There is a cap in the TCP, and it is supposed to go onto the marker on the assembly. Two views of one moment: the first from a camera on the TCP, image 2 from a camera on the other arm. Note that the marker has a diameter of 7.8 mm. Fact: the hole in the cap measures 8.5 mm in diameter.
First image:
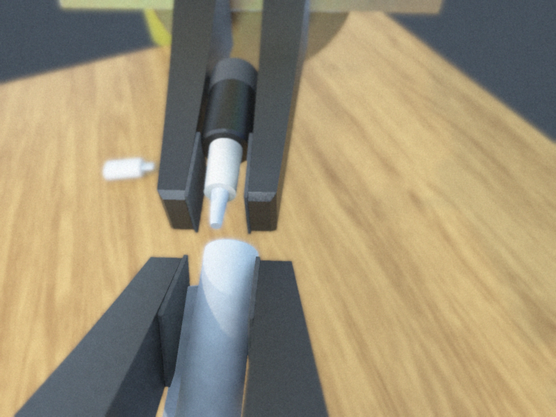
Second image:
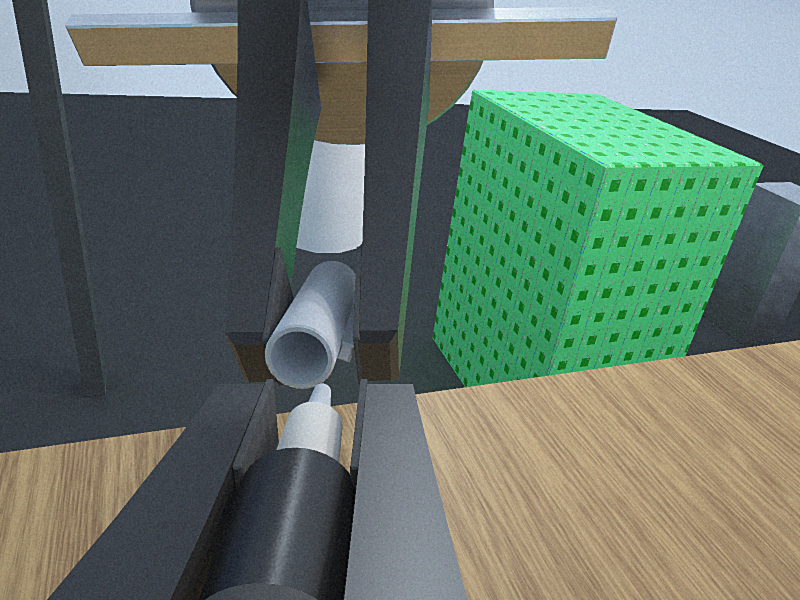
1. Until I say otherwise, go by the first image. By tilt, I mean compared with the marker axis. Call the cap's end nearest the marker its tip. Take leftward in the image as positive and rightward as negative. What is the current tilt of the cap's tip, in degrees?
-2°
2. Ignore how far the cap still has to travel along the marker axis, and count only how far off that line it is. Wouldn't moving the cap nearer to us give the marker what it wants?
No
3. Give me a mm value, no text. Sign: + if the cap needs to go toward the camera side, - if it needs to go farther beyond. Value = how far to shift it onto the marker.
-2.2
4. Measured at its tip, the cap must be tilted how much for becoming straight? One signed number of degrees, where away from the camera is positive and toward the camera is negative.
+4°
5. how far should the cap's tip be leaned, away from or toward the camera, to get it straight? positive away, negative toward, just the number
+4°
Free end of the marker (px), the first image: [215, 226]
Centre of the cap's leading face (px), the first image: [232, 251]
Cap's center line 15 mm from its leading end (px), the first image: [221, 327]
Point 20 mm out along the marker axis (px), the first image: [203, 318]
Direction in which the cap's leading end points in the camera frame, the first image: [0.07, -0.84, 0.54]
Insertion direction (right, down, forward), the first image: [0.03, -0.81, 0.58]
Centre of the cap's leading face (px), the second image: [299, 358]
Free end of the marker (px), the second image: [322, 390]
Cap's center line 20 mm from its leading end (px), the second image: [321, 311]
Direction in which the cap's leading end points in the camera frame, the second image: [-0.04, 0.33, -0.94]
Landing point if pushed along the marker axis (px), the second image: [292, 380]
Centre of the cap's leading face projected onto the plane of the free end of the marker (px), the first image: [235, 222]
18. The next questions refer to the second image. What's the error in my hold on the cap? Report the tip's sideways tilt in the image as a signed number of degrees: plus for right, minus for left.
-3°
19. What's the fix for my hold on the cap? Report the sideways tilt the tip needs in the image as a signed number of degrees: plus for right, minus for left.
3°
